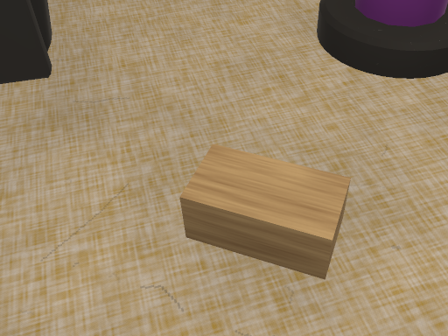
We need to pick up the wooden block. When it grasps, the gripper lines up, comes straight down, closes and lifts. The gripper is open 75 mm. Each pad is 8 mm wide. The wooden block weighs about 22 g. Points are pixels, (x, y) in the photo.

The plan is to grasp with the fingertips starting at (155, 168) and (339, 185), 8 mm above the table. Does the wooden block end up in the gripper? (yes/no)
no
